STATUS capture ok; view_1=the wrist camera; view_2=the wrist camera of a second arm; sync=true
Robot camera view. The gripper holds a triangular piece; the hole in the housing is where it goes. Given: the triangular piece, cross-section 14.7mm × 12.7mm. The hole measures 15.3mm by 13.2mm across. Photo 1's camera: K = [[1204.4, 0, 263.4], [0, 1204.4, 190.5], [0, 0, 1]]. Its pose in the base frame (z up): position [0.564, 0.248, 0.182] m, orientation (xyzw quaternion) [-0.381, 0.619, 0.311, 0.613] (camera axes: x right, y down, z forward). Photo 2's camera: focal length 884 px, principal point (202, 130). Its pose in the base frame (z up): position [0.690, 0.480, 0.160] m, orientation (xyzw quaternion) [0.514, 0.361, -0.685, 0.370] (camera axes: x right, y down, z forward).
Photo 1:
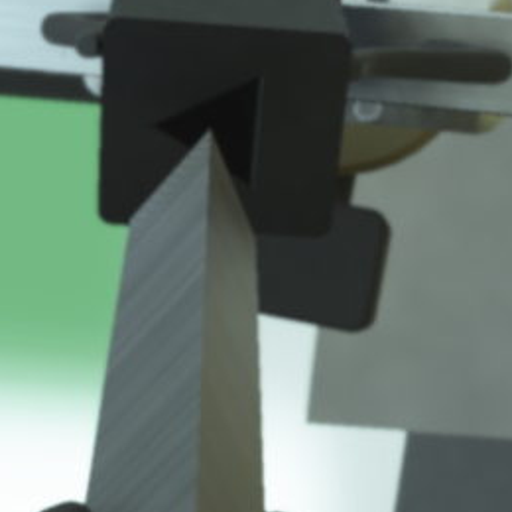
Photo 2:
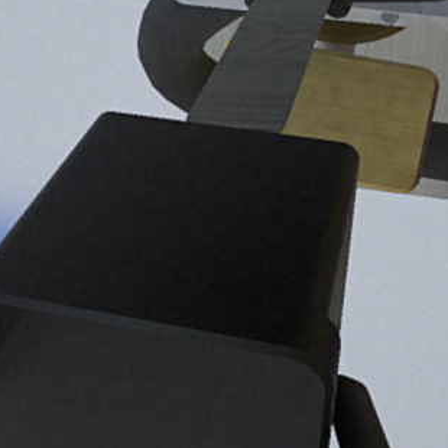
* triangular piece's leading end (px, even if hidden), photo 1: (198, 194)
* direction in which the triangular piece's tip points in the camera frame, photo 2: [-0.25, 0.48, -0.84]
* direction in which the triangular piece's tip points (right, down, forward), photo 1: [-0.03, -0.43, 0.90]
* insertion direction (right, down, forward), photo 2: [-0.25, 0.46, -0.85]
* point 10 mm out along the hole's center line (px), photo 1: (221, 162)
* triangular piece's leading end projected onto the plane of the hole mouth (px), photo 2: (201, 226)
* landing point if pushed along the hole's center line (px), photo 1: (201, 130)
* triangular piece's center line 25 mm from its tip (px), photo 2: (268, 75)
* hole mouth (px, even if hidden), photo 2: (221, 229)
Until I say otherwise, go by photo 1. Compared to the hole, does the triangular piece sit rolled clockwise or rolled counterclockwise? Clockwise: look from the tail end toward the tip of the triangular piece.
counterclockwise
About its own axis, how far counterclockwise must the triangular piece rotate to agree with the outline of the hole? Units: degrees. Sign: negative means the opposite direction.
-25
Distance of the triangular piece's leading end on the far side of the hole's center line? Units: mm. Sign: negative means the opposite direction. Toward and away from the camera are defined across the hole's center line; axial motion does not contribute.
0
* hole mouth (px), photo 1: (221, 132)
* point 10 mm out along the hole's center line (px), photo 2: (238, 187)
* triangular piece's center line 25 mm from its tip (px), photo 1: (192, 305)
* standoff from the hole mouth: 20 mm
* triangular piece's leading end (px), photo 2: (235, 149)
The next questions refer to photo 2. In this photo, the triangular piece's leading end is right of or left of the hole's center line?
left
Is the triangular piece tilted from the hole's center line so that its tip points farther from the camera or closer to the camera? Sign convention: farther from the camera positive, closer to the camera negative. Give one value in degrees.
1
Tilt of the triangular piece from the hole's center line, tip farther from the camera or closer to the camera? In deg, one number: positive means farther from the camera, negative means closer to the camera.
1
